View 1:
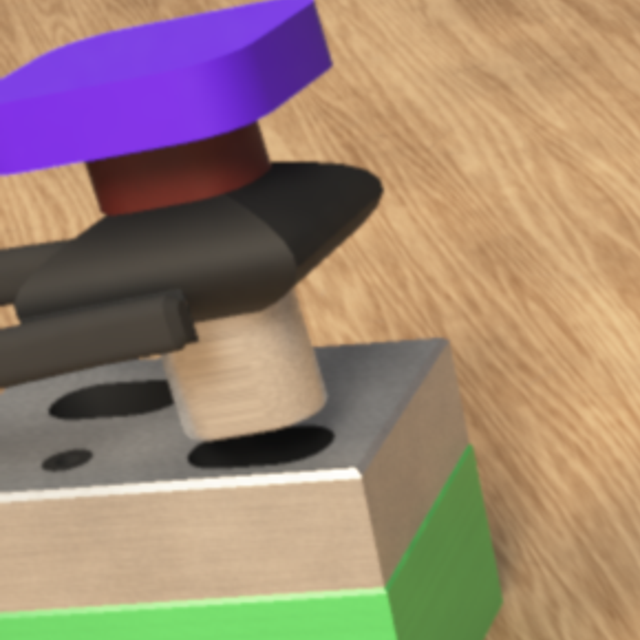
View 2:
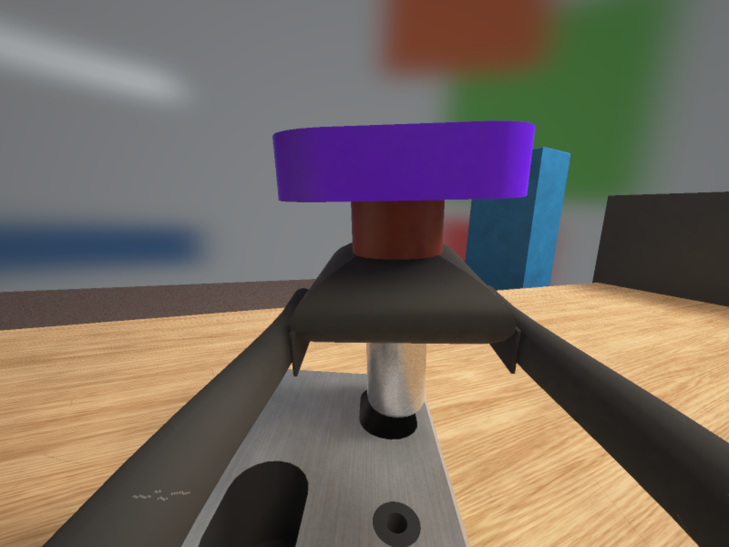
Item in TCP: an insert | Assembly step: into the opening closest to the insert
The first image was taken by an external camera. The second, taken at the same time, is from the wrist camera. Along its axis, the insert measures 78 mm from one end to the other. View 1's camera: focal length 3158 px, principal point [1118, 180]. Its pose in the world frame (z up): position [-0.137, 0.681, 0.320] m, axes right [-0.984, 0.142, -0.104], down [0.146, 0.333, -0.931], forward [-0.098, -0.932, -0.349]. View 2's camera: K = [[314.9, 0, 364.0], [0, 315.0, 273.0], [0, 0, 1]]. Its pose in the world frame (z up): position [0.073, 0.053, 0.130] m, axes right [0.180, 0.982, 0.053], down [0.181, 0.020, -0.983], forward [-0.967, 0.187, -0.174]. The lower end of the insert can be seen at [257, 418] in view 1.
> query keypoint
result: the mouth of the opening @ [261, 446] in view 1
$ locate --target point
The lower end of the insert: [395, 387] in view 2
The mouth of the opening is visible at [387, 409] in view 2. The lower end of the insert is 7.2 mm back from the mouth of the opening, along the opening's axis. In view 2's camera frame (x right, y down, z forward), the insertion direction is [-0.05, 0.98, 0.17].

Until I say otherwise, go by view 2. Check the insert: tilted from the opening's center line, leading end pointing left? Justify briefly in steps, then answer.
Leading end at [395, 387]
50 mm back along its center line: [396, 242]
If it were straight, that would be at [406, 240]
The difference has a component of 10.1 px left
At about 3.31 px/mm, that's 10.1 / 3.31 = 3.1 mm
Its tail end leans asin(3.1 / 50) = 4° that way, so its leading end points right
Answer: No
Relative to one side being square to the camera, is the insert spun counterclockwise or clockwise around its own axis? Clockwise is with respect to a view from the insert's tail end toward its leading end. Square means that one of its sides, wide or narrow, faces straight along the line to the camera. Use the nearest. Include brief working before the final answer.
Across its leading end, its midline runs from [369, 387] to [421, 388]
Square to the camera, that would run from [369, 386] to [421, 388]
So it's rolled about 2° counterclockwise
Answer: Counterclockwise
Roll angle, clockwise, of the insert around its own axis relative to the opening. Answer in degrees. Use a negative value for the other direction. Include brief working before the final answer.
Across its leading end, its midline runs from [369, 387] to [421, 388]
Matched to the opening, that would run from [369, 387] to [421, 387]
So it's rolled about 2° clockwise
Answer: 2
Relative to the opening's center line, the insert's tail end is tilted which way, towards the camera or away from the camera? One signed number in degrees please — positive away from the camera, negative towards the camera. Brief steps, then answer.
If it were straight, the insert would be seen about 61° from end-on
It's seen about 54° from end-on
Its tail end leans 61 - 54 = 7° towards the camera, so its leading end points away from the camera
Answer: -7
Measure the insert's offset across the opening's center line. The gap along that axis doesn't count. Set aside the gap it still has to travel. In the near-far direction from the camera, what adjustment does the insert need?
Move it nearer the camera.
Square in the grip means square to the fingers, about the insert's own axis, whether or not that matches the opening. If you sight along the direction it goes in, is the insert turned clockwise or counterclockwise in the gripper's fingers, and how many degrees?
Clockwise, 3 degrees
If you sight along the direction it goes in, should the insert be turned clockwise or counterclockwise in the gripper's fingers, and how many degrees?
Counterclockwise, 3 degrees
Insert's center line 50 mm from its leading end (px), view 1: [184, 183]
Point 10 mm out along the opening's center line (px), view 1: [251, 401]
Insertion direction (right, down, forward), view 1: [0.10, 0.93, 0.35]
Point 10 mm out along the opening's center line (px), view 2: [389, 382]
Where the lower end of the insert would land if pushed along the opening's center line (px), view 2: [393, 407]
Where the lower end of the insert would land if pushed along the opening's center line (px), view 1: [264, 451]
